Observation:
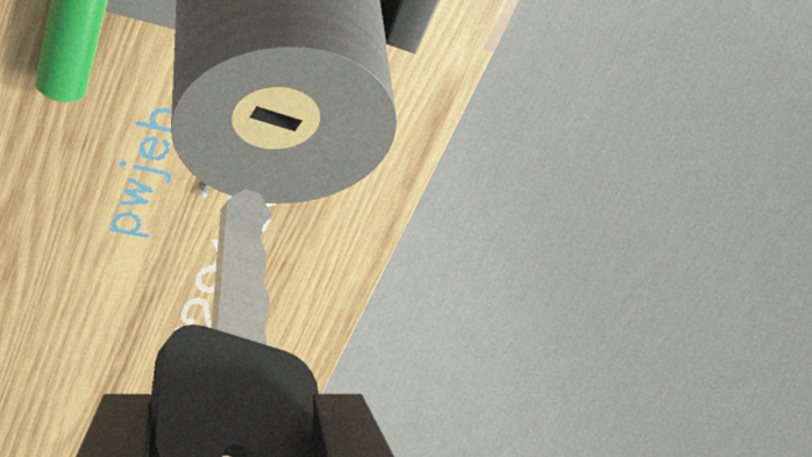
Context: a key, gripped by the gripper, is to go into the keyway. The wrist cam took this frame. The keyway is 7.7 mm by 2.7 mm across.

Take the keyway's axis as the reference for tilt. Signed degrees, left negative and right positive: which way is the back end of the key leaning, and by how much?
-4°
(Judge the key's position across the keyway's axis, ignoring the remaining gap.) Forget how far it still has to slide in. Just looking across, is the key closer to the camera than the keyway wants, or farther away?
closer
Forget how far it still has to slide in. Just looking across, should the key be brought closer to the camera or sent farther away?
farther away
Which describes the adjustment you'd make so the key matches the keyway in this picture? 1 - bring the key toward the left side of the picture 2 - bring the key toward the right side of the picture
2
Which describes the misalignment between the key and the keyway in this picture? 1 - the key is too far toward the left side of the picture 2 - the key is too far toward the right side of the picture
1
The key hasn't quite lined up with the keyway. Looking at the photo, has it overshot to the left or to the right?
It has overshot to the left.
